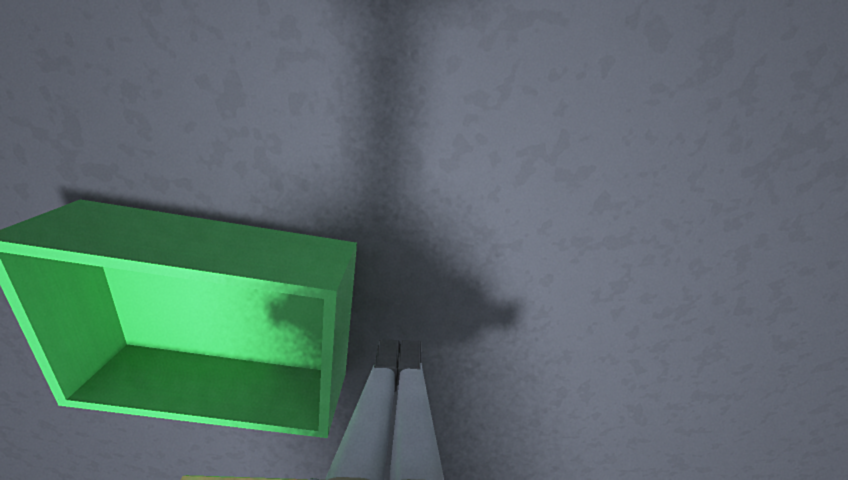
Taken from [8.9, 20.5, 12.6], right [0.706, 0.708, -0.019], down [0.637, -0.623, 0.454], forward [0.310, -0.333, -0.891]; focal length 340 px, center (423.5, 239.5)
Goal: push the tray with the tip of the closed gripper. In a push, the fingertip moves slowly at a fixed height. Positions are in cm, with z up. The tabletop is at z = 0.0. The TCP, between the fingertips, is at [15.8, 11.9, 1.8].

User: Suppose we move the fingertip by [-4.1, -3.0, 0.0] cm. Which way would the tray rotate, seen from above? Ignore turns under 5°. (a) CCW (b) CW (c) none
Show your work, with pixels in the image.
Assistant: The push goes from [400, 351] to [280, 335].
In the image, it goes mostly left.
The center of mass is at [215, 316]. Projected to the push's height, it's at [207, 324].
The push's line passes through the center of mass.
Pushing left, through the center of mass, slides it with almost no turn.
Answer: c

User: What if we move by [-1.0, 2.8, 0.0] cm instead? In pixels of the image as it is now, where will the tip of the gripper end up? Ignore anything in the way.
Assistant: [430, 300]

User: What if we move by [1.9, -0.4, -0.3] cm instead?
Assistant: [424, 373]

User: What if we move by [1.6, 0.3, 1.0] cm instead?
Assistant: [431, 384]

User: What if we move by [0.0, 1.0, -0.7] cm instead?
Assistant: [418, 327]
